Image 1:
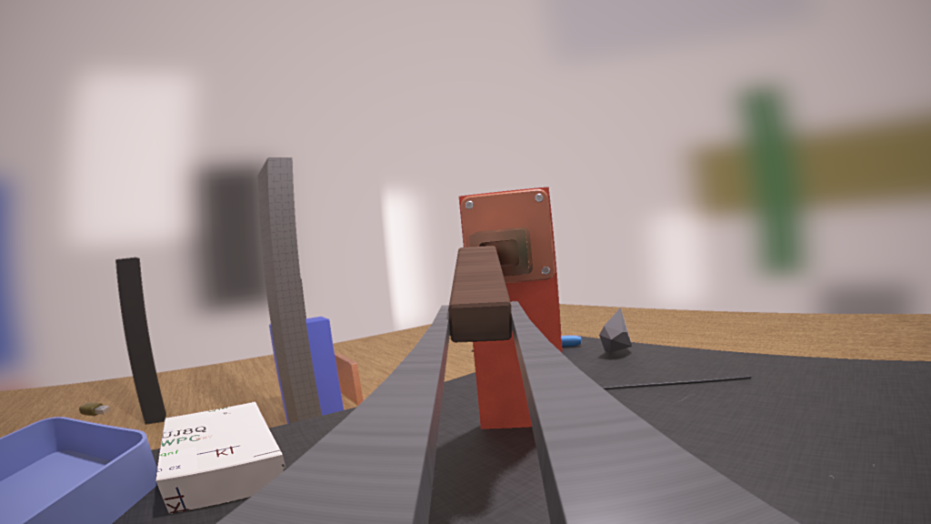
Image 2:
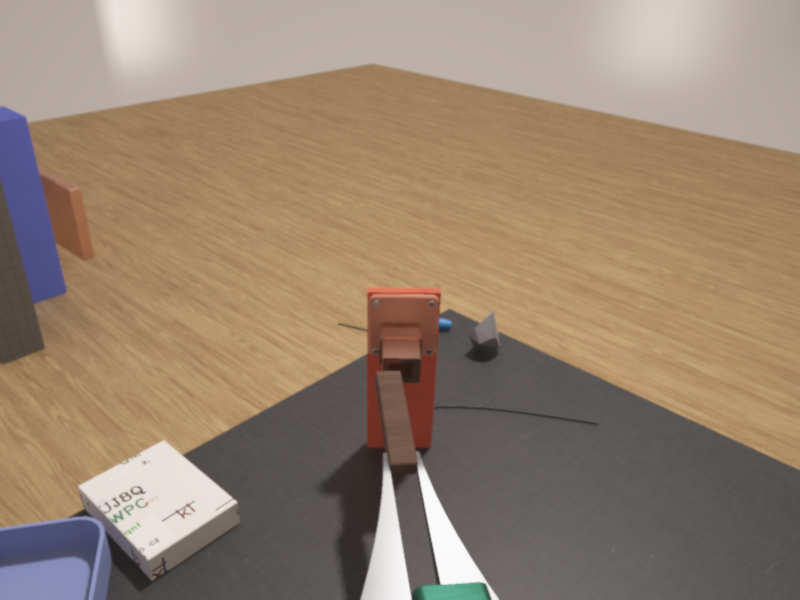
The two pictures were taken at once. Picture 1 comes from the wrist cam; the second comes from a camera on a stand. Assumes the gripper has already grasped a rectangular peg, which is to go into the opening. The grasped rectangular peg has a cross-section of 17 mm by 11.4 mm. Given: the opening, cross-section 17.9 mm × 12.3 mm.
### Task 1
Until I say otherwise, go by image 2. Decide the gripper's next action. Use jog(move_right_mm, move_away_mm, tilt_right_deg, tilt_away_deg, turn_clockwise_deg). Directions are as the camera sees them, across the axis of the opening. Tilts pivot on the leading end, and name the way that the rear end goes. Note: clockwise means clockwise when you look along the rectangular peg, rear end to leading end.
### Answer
jog(9.7, -0.5, -6, -12, -3)
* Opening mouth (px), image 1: (499, 254)
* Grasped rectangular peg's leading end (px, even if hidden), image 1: (477, 258)
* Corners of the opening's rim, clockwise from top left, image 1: (478, 242), (517, 239), (519, 265), (481, 269)
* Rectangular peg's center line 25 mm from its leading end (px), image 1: (478, 273)
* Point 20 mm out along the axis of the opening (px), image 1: (495, 255)
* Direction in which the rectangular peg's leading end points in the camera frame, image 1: [0.02, -0.24, 0.97]
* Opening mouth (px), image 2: (401, 370)
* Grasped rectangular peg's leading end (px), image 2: (387, 376)
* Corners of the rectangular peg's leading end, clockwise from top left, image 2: (376, 371), (399, 370), (398, 380), (375, 381)
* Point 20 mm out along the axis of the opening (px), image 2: (402, 388)
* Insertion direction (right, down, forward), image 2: [-0.03, -0.49, 0.87]
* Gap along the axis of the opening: 5.1 mm
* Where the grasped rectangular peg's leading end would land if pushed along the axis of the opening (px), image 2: (387, 371)
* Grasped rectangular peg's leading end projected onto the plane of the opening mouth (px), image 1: (478, 258)
